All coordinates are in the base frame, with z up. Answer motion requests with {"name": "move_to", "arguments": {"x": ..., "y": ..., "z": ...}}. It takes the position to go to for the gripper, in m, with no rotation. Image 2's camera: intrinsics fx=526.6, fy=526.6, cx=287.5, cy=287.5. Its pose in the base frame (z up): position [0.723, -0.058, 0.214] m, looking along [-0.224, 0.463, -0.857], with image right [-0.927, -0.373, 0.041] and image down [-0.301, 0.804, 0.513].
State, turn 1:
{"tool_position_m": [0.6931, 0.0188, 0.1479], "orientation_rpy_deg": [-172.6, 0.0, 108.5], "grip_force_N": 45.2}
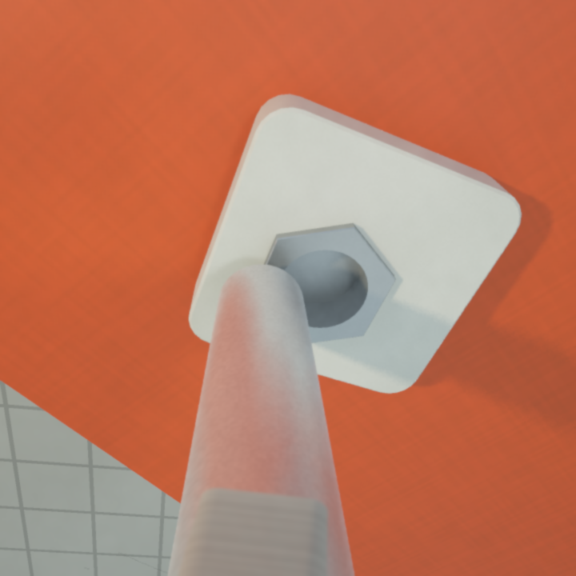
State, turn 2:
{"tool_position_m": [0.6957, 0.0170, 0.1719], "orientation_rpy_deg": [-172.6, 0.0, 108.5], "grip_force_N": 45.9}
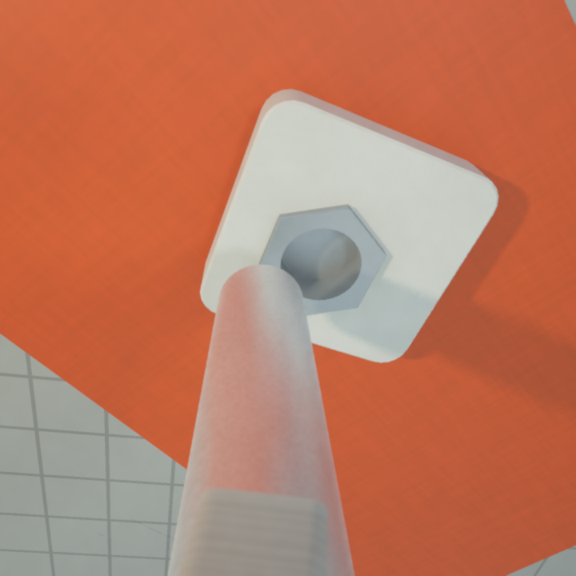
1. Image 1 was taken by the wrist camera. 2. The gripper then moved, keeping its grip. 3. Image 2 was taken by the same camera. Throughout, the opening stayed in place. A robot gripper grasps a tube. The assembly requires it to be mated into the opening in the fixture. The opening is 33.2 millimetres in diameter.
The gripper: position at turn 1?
[0.6931, 0.0188, 0.1479]

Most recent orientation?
[-172.6, 0.0, 108.5]

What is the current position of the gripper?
[0.6957, 0.0170, 0.1719]
